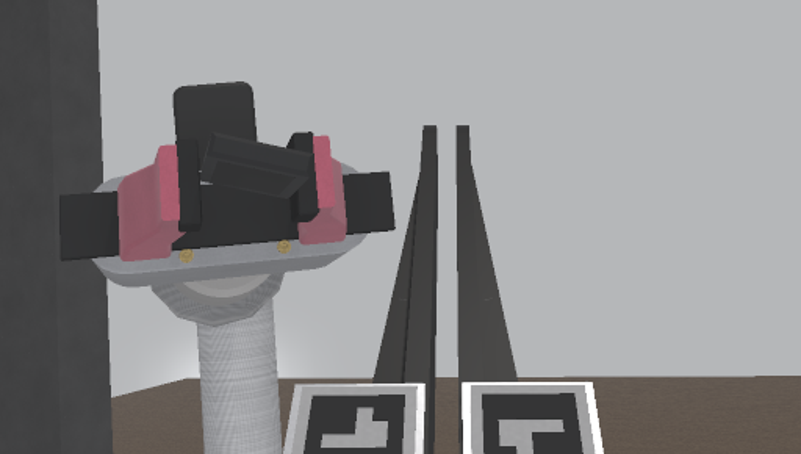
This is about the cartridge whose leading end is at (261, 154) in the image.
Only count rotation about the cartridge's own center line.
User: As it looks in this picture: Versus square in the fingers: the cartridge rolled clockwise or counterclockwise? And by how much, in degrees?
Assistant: Clockwise, 16°
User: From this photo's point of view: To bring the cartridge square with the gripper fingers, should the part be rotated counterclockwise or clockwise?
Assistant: Counterclockwise
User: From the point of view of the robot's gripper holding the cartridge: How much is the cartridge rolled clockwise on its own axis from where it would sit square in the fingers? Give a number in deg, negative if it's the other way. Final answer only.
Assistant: -16
